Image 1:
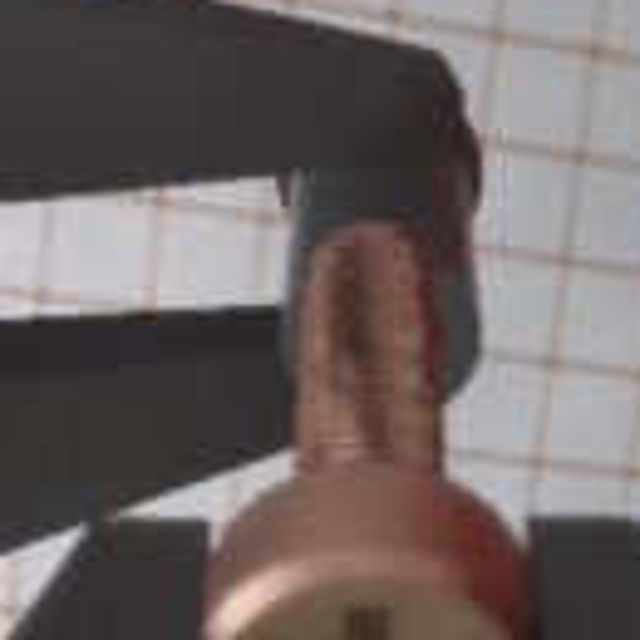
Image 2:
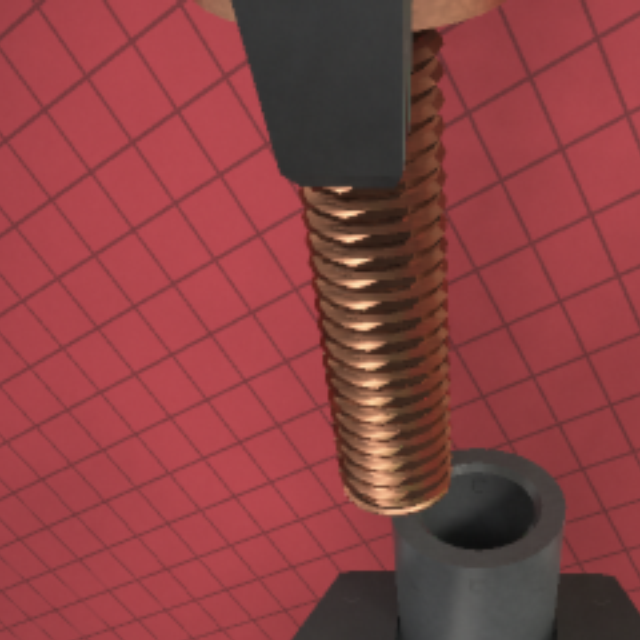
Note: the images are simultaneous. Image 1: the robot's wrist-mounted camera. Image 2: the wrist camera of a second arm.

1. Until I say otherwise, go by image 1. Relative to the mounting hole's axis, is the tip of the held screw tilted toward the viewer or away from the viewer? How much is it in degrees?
away, 0.2 degrees
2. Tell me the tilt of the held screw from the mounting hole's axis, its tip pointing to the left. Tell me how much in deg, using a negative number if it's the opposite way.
-0.2
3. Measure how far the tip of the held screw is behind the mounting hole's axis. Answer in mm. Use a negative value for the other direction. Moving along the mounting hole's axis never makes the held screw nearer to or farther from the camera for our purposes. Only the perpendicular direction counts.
-7
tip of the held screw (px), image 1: (370,279)
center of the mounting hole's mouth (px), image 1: (381,339)
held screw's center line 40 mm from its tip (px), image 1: (368,620)
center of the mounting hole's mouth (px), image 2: (478,504)
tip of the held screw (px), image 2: (396,481)
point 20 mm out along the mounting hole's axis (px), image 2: (480,306)
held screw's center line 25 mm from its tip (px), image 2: (373,198)
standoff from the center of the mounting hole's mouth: 3 mm
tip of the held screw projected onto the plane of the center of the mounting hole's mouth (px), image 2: (399,509)
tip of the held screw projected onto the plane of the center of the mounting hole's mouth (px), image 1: (370,257)
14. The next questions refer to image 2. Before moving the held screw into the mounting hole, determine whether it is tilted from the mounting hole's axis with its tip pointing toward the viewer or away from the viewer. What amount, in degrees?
away, 0.2 degrees
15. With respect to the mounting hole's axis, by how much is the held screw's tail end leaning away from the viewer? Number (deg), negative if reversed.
-0.2
